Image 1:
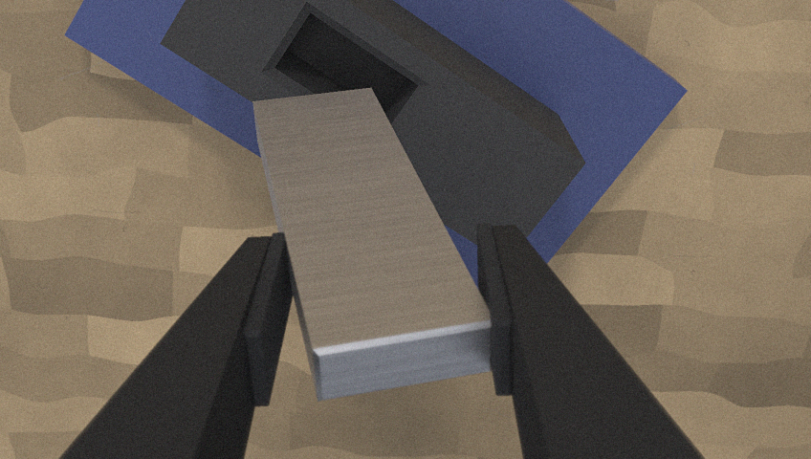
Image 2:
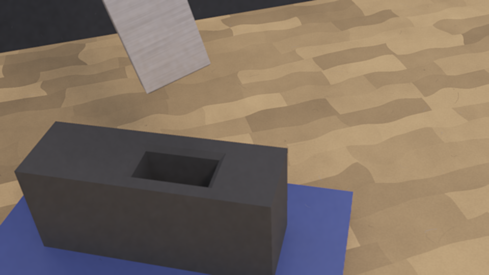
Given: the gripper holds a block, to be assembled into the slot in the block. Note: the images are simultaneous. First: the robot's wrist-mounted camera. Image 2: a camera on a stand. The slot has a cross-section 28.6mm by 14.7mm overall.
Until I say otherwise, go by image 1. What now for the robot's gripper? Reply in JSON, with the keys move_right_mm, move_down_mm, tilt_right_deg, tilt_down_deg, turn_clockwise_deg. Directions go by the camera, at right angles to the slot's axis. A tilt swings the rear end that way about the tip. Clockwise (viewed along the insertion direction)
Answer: {"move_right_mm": 4.3, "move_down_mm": 3.0, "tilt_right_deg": -12, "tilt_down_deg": -7, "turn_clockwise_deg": 37}
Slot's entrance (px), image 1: (346, 78)
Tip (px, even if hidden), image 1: (313, 112)
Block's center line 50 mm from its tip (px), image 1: (364, 250)
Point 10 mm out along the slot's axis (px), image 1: (344, 90)
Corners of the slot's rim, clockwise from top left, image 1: (309, 14), (418, 87), (381, 140), (273, 70)
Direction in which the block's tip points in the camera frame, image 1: [-0.22, -0.49, 0.84]
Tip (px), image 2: (176, 75)
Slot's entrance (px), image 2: (175, 164)
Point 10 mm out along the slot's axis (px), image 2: (171, 142)
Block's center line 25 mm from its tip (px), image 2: (145, 2)
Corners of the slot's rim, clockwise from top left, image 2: (145, 147), (219, 156), (207, 183), (129, 172)
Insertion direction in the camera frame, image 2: [0.05, 0.78, 0.62]
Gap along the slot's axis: 37.7 mm
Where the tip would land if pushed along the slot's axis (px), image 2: (189, 166)
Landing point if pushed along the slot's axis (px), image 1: (326, 65)
